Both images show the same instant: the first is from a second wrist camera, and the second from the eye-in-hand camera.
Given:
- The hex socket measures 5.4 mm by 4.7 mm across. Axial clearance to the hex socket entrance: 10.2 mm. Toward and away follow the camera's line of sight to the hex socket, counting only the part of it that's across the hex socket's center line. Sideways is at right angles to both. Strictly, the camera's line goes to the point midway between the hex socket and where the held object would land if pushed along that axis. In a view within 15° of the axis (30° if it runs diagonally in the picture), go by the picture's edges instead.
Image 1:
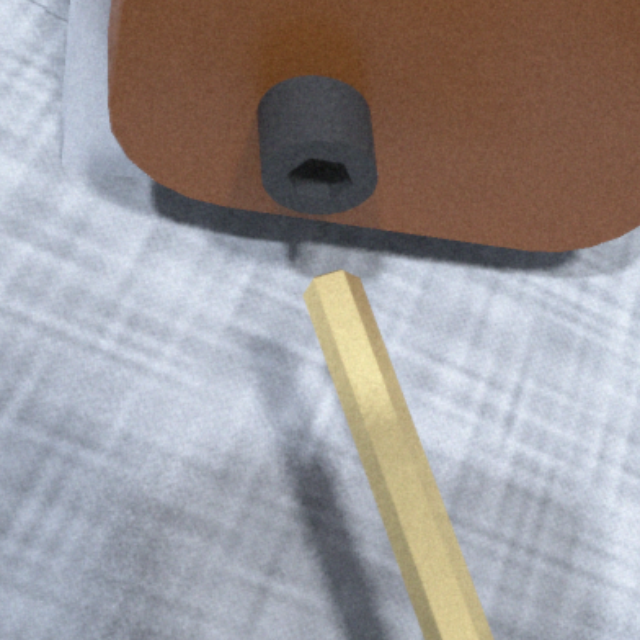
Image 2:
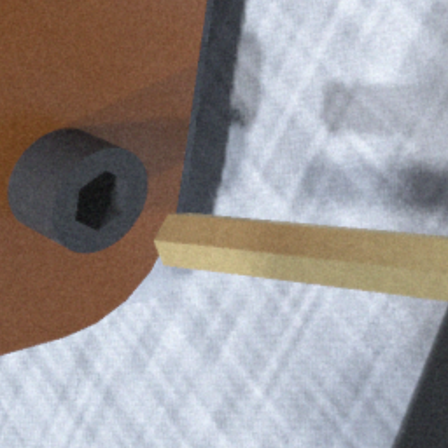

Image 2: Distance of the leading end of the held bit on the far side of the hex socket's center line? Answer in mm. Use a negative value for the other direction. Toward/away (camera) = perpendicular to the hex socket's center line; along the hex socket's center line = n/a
-0.2
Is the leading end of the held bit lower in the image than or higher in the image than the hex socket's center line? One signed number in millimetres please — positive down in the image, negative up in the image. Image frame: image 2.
0.1
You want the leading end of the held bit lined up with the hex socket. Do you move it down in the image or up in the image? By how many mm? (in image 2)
Up, 0.1 mm
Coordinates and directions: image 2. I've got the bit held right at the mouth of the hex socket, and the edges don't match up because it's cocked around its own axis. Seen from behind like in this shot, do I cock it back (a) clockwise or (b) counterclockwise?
a
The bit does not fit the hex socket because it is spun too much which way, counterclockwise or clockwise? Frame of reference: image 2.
counterclockwise
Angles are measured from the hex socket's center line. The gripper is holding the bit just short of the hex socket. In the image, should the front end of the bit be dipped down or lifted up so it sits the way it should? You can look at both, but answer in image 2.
up
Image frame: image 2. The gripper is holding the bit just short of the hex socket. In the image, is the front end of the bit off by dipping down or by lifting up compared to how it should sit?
down
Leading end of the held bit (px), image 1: (330, 283)
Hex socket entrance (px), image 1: (320, 179)
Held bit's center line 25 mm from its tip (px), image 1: (437, 578)
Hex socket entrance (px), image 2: (101, 200)
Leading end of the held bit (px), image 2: (175, 238)
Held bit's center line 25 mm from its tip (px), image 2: (412, 264)
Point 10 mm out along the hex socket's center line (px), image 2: (176, 237)
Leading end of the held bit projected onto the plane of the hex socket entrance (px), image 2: (99, 201)
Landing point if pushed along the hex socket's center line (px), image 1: (320, 177)
